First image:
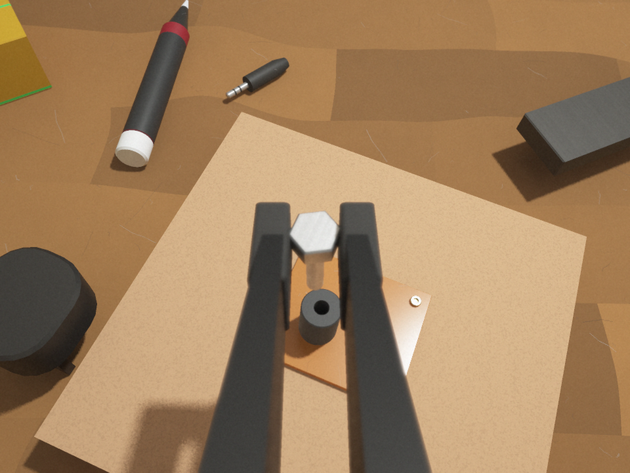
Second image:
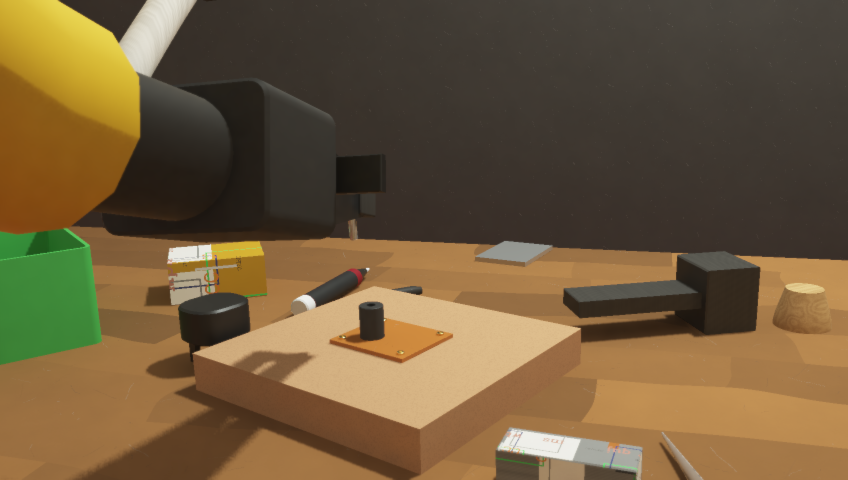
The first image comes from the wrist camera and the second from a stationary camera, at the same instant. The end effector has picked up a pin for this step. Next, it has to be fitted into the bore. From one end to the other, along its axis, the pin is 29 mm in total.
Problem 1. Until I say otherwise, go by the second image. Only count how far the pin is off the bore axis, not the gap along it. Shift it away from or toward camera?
Away
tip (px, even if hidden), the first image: (315, 283)
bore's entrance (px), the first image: (321, 307)
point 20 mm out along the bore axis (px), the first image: (326, 284)
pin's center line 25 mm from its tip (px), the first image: (315, 239)
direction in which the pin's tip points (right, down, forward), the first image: [0.00, 0.48, 0.88]
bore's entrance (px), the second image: (371, 304)
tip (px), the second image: (354, 239)
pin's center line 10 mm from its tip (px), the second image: (352, 222)
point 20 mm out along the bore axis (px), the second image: (369, 272)
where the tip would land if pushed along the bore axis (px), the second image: (357, 309)
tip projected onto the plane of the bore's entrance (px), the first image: (307, 333)
